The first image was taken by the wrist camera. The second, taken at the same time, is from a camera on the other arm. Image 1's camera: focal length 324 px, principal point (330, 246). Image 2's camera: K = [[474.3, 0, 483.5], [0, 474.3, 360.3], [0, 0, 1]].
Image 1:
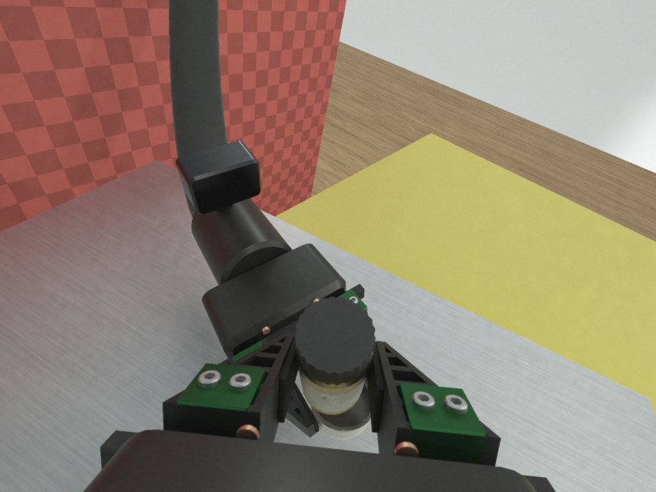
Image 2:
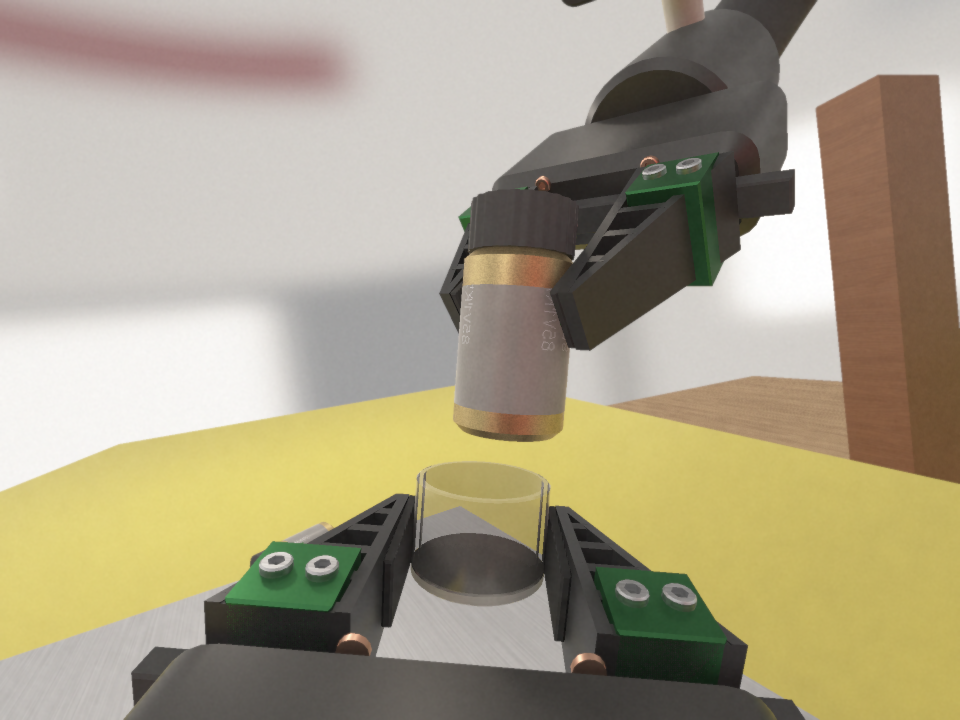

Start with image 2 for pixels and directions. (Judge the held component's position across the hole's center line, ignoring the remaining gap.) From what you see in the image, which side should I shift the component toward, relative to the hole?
The left
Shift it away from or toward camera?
Away
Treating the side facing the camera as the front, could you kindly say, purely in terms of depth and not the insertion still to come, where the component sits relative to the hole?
In front of it
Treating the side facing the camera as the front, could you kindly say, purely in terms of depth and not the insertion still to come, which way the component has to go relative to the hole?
Toward the back
